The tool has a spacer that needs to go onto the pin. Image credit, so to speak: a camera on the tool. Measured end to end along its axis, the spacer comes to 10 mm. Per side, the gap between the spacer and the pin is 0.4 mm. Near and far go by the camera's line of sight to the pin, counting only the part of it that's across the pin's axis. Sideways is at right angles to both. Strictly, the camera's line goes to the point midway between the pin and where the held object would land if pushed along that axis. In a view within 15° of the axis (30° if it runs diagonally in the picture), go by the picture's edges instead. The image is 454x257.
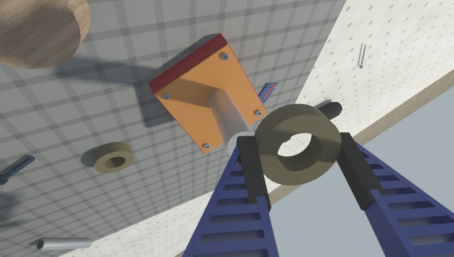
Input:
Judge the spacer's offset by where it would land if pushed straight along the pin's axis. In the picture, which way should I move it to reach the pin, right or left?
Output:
left
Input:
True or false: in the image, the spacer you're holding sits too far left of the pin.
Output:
False
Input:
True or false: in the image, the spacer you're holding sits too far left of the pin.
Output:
False
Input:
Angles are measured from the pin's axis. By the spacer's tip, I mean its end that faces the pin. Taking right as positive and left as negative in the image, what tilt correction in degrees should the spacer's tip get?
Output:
-6°
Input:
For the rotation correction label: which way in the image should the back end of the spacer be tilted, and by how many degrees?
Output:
Right, 6°
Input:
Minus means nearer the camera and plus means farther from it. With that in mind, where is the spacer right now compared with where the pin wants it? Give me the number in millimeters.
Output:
-5 mm
